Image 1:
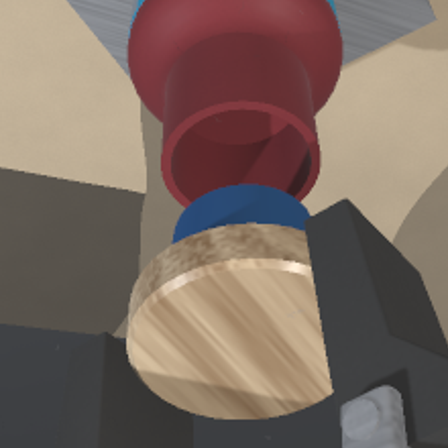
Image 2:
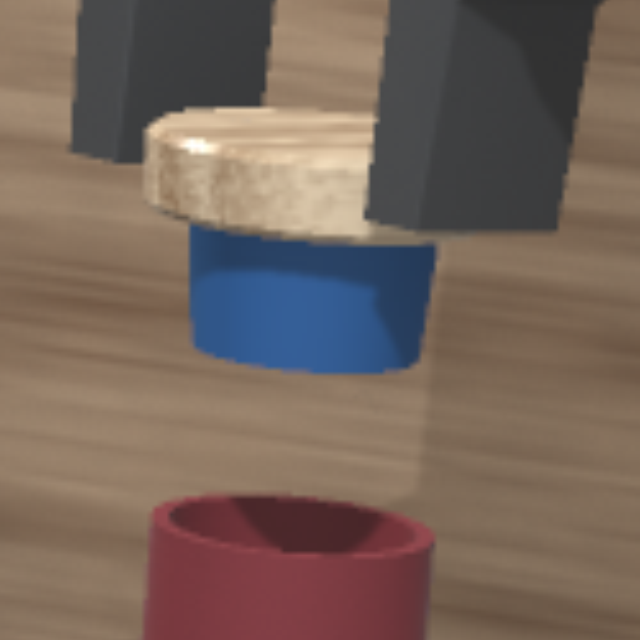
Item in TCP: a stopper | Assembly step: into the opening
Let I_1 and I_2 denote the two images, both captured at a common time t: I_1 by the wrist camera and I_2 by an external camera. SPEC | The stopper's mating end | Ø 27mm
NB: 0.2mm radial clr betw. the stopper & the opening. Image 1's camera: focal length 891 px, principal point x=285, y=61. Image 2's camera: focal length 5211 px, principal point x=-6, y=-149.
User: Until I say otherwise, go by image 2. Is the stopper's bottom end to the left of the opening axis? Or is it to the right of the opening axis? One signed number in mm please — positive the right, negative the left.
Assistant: 0.0
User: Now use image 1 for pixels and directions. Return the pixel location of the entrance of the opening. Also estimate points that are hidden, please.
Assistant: x=241, y=165
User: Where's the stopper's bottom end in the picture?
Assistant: x=244, y=237
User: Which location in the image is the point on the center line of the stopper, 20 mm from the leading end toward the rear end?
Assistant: x=249, y=329
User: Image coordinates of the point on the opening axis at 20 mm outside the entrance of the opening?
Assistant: x=245, y=240
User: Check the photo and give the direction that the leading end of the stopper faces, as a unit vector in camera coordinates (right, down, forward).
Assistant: [-0.07, -0.56, 0.83]
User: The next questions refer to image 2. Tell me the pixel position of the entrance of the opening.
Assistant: x=292, y=525
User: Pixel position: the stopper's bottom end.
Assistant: x=305, y=350
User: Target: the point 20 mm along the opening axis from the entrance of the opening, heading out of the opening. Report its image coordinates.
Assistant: x=305, y=344
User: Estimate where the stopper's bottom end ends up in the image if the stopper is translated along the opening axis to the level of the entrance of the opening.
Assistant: x=292, y=525
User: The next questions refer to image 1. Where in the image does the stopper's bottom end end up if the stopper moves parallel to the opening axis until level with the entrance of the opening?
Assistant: x=241, y=165
